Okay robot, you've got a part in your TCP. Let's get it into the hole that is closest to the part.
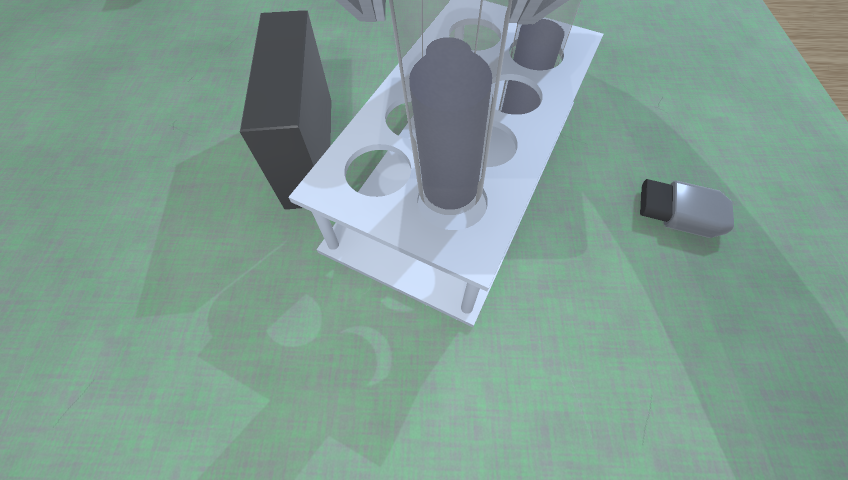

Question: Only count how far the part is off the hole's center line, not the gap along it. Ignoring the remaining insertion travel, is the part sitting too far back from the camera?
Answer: Yes.
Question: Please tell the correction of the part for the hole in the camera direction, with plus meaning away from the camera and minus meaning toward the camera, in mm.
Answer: -3.5 mm
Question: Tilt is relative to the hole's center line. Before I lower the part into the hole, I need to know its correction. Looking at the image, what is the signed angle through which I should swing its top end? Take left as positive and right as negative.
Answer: -3°
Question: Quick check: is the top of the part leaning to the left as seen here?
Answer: Yes.
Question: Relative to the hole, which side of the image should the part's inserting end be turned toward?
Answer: Left
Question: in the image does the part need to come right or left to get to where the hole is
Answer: right
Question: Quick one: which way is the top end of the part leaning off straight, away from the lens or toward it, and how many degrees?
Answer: Toward the lens, 7°
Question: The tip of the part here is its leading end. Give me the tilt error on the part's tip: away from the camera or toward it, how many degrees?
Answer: Away from the camera, 7°
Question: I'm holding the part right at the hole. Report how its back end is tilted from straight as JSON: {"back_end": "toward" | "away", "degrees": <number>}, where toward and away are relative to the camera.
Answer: {"back_end": "toward", "degrees": 7}
